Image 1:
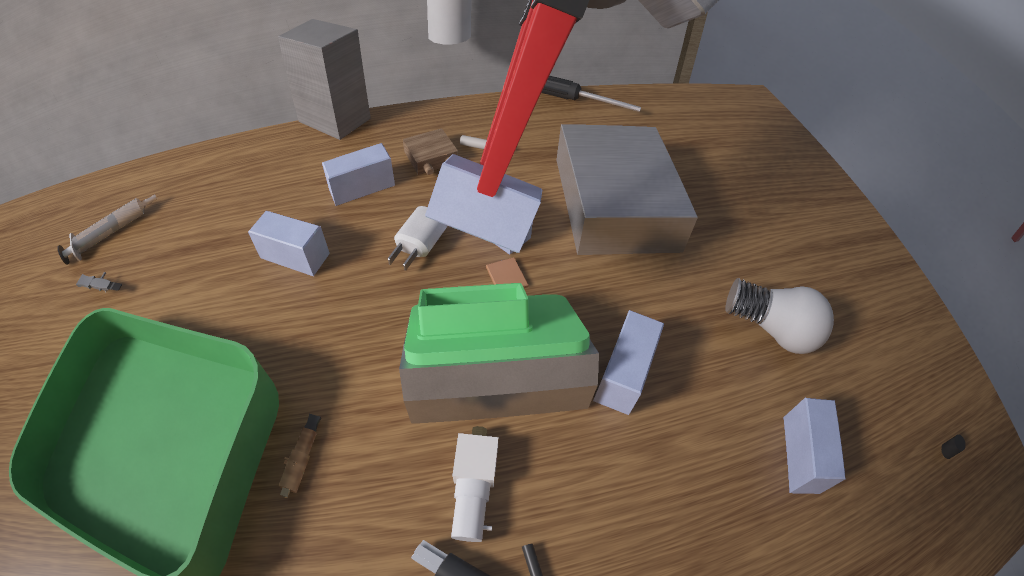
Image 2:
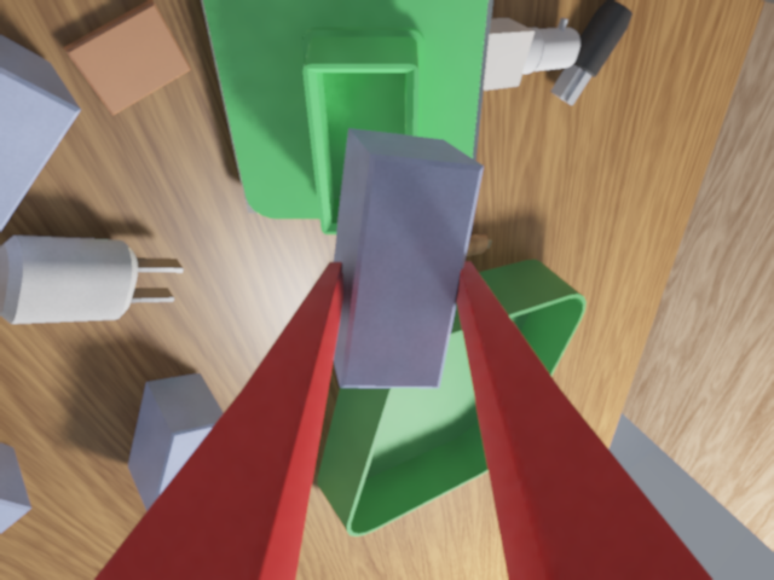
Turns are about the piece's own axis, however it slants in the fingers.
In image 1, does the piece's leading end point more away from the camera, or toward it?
Away

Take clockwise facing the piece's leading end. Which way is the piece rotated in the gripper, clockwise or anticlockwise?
Anticlockwise

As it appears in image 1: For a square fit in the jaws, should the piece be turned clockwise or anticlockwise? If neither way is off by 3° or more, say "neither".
Anticlockwise

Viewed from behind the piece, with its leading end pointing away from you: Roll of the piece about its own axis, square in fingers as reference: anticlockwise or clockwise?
Clockwise
